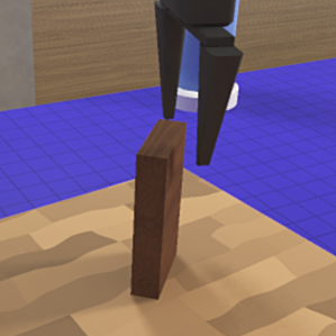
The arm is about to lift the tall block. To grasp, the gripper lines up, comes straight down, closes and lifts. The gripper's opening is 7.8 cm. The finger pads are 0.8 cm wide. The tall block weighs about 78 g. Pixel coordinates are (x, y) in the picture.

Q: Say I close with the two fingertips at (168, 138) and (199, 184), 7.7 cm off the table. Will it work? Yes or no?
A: No
